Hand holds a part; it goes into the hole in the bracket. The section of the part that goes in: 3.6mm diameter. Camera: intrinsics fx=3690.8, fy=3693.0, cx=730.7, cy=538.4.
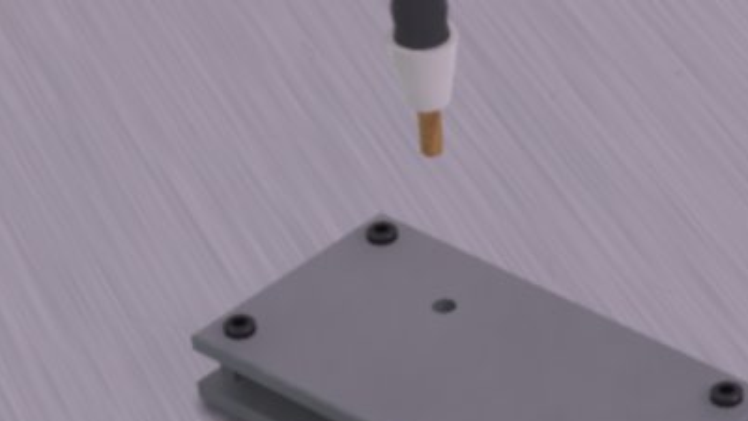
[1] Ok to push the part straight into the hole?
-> Yes. It's lined up and straight, so slide it straight in.
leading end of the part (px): (432, 150)
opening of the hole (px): (444, 306)
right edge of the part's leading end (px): (444, 149)
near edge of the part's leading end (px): (432, 157)
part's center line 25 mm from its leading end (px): (419, 10)
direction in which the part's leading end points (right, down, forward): [0.03, 0.77, 0.63]
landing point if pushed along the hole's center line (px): (445, 305)
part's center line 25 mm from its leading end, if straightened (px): (420, 9)
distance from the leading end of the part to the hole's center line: 0.02 cm
